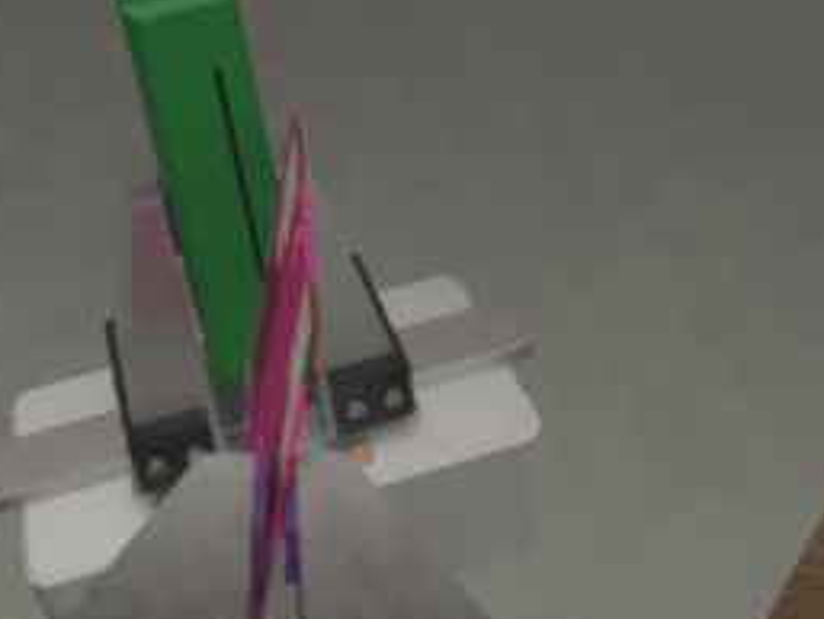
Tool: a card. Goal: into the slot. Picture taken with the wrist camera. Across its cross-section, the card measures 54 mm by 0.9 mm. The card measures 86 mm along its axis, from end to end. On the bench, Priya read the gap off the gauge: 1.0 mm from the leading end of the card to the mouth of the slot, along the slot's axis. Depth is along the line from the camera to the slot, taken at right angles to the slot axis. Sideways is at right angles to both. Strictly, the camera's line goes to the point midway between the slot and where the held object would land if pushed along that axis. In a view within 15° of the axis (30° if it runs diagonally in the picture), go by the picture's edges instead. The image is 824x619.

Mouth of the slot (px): [248, 209]
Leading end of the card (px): [270, 250]
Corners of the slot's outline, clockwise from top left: [213, 73], [221, 71], [278, 332], [272, 334]
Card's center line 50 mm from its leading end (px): [271, 387]
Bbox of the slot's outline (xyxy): [213, 71, 278, 334]
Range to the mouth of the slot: 19.7 cm
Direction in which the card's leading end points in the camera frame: [-0.01, -0.32, 0.95]
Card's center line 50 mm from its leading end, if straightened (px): [342, 395]
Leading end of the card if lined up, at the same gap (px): [249, 212]
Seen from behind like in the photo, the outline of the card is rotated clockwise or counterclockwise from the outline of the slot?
clockwise
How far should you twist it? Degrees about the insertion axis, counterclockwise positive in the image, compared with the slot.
+21
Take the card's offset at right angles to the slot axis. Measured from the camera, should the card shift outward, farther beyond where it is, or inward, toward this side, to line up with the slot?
Inward
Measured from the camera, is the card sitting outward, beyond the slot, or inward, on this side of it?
Outward
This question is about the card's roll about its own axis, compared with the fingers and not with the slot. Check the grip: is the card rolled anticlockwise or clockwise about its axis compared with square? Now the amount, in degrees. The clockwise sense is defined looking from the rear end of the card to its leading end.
Clockwise, 10 deg
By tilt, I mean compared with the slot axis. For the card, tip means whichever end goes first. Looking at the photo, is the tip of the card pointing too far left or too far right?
It's pointing too far right.
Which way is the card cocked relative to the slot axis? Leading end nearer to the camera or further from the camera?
Further
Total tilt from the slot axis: 12 deg
